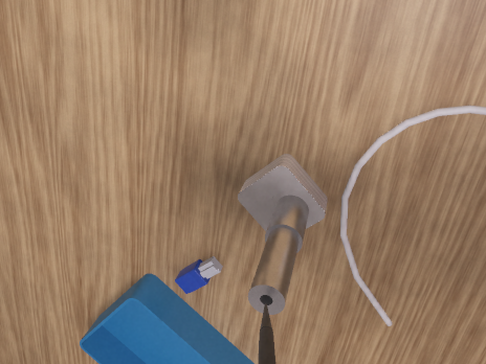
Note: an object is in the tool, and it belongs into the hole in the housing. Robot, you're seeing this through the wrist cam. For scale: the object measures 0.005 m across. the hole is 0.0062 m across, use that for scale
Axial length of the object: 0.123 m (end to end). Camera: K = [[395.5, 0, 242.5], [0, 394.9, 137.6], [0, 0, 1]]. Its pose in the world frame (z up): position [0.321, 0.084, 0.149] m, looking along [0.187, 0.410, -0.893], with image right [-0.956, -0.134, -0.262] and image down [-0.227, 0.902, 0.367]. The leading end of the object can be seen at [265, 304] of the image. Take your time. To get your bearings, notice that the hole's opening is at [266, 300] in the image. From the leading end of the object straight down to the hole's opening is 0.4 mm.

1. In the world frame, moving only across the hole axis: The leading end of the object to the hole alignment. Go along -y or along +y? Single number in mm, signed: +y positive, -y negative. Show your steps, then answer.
Move right ≈ -0.3 mm, along [-1.00, 0.05, 0.00]
Move farther from the camera ≈ -2.3 mm, along [0.05, 1.00, 0.00]
y: -0.3 × 0.05 + -2.3 × 1.0 = -2.3 mm
=> -2.3
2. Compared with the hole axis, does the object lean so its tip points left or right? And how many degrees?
Left, 4°
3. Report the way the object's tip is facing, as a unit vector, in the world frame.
[0.09, 0.56, -0.82]
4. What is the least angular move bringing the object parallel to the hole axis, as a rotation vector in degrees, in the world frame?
[-34, 6, 0]
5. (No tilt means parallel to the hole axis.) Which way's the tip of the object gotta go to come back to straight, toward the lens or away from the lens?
Toward
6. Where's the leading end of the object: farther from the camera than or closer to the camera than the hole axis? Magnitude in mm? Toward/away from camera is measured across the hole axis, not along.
Farther, 2.3 mm
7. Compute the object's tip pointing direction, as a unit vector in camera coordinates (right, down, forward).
[0.05, 0.18, 0.98]
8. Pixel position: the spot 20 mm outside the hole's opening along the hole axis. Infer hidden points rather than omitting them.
[256, 334]
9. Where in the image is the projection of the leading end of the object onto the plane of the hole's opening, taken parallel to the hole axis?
[265, 303]
